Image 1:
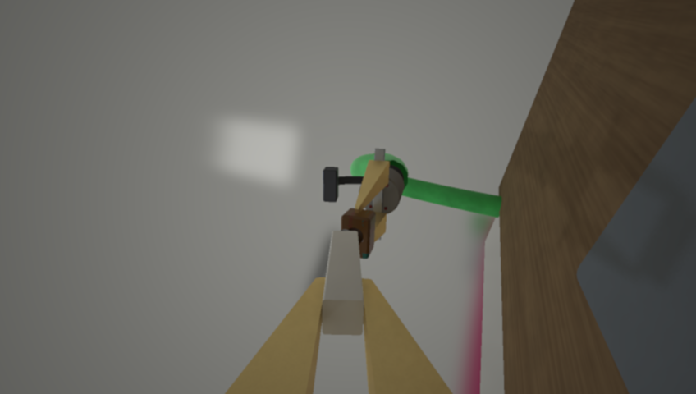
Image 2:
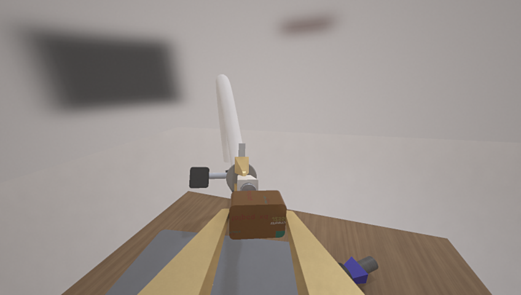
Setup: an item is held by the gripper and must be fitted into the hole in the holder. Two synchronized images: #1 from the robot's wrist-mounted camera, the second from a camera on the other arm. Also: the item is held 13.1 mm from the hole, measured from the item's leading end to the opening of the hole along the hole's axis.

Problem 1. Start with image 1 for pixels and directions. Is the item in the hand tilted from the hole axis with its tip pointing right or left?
Left
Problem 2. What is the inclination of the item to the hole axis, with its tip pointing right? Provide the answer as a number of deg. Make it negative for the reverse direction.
-18.7
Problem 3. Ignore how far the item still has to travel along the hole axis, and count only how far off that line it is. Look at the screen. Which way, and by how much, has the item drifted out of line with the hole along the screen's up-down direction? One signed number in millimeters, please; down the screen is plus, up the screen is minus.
-3.9 mm
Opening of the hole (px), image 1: [354, 236]
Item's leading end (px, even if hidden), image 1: [344, 237]
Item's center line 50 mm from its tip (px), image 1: [344, 267]
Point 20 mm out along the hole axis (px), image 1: [347, 245]
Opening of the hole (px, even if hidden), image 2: [253, 204]
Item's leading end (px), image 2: [248, 192]
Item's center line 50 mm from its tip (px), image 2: [245, 185]
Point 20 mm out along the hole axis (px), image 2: [252, 193]
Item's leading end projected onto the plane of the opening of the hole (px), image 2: [249, 199]
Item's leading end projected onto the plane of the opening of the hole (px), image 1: [349, 231]
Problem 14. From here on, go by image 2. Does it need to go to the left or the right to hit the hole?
right
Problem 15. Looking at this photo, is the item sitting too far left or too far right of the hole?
It's sitting too far left.
